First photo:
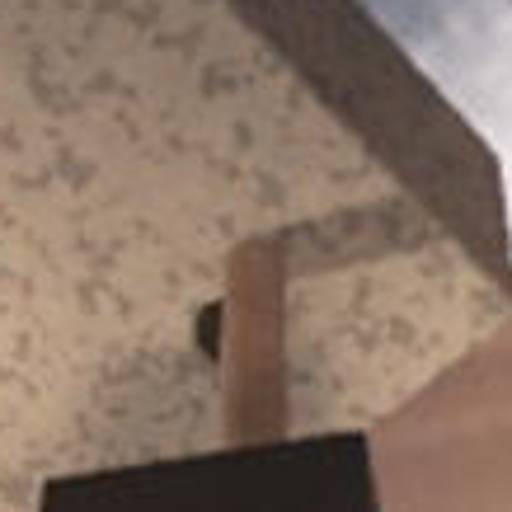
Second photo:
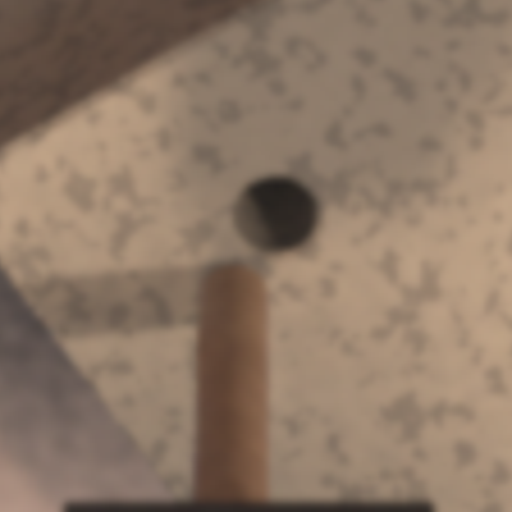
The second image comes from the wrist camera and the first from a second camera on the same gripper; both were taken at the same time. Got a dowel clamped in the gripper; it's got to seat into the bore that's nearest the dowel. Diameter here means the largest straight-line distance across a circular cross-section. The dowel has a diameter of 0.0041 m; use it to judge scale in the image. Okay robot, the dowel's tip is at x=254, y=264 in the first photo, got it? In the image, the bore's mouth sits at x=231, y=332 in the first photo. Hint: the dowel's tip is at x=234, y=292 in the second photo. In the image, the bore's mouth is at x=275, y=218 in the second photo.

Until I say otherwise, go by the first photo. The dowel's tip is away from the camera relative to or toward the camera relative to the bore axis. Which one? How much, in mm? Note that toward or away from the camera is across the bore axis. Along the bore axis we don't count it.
5 mm toward
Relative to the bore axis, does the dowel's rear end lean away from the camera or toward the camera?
away
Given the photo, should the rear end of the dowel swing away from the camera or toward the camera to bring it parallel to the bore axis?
toward
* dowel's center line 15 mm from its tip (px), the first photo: x=254, y=375
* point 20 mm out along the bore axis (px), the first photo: x=223, y=479
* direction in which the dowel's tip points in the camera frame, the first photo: [0.02, -0.56, 0.83]
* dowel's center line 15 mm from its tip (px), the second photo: x=231, y=418
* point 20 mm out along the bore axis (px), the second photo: x=281, y=395
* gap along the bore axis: 0 mm
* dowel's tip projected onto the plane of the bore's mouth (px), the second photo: x=234, y=291
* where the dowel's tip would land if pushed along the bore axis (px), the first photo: x=254, y=263
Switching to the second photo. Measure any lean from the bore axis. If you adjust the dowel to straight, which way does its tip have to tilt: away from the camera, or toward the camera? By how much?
Toward the camera, 2 degrees
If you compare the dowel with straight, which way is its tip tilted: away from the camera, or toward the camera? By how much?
Away from the camera, 2 degrees
